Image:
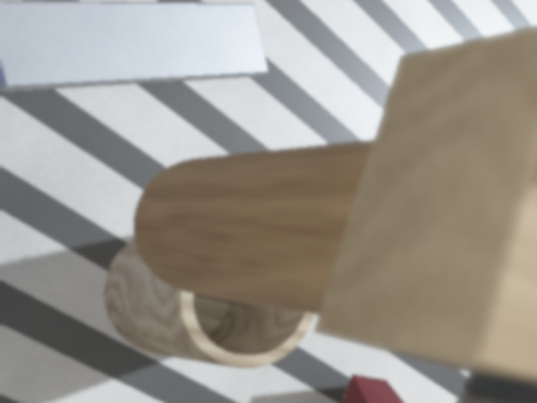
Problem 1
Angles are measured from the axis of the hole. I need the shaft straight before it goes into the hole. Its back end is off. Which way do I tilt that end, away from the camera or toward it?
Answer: Away from the camera.
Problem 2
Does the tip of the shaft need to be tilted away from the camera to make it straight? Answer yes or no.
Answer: no
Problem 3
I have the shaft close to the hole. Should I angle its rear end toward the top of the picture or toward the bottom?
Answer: Top
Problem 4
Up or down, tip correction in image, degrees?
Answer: Down 2.1°
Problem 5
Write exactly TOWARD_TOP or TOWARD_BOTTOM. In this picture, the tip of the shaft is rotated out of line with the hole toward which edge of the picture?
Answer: TOWARD_TOP
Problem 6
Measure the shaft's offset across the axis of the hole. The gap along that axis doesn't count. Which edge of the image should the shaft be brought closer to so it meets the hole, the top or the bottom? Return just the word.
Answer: bottom
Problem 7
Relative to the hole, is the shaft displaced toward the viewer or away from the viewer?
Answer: Toward the viewer
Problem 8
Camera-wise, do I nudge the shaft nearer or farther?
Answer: farther
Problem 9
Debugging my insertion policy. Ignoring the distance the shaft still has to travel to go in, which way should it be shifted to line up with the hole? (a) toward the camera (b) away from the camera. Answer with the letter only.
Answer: b
